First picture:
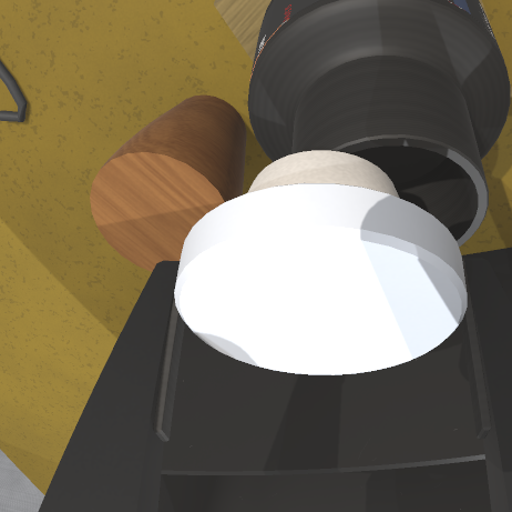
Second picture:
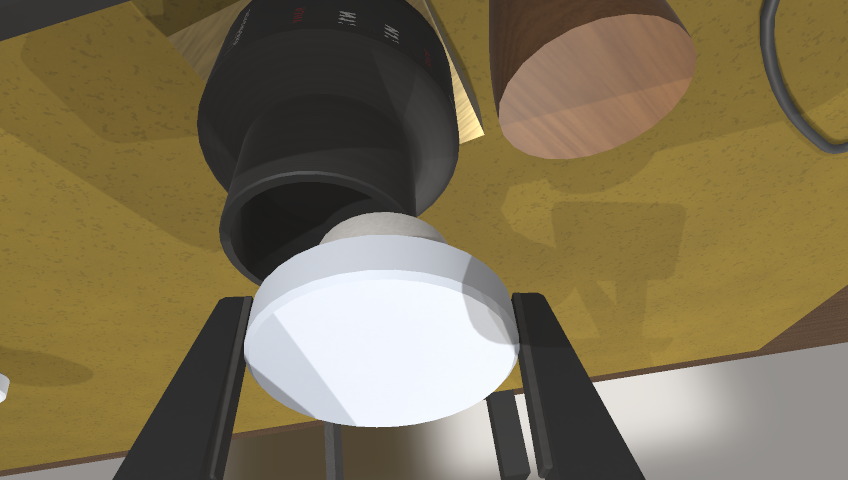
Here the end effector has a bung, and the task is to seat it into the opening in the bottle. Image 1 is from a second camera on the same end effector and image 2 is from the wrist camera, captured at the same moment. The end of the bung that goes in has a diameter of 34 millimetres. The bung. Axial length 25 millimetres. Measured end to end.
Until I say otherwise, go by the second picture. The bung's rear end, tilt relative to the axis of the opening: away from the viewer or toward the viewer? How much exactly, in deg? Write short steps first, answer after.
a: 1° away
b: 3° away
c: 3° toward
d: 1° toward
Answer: If it were straight, the bung would be seen about 50° from end-on
It's seen about 47° from end-on
Its rear end leans 50 - 47 = 3° toward the viewer, so its leading end points away from the viewer
Answer: c
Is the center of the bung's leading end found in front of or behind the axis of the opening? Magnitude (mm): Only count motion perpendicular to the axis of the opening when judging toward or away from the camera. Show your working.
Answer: The second picture: leading end at x=384, y=261, opening at x=320, y=246
The first picture: leading end at x=323, y=202, opening at x=389, y=212
Let g be the gap along the axis, d the offset away from the second picture's camera, and s the offset to the right in the second picture
s ≈ 13.0 mm
In the second picture it looks 1.5 mm out along the axis: 0.75 g + 0.66 d - 0.05 s = 1.5
In the first picture it looks -2.9 mm out along the axis: 0.75 g - 0.64 d - 0.15 s = -2.9
Solving: g = 0.8 mm, d = 2.4 mm
Answer: 2.4 mm behind
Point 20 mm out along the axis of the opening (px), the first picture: x=397, y=300
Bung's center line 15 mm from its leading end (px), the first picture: x=321, y=270
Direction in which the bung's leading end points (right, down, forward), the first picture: [-0.02, -0.77, 0.64]
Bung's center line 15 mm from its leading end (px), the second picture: x=384, y=320
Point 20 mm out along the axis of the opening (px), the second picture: x=310, y=331
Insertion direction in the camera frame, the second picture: [-0.04, -0.74, 0.68]
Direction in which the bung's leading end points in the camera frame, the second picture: [-0.06, -0.71, 0.71]
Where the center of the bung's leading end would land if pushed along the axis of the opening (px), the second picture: x=384, y=258
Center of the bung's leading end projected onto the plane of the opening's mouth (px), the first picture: x=323, y=199
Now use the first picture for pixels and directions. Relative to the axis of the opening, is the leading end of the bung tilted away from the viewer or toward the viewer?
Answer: Toward
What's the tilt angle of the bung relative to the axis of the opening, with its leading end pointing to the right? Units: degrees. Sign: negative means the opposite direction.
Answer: 1
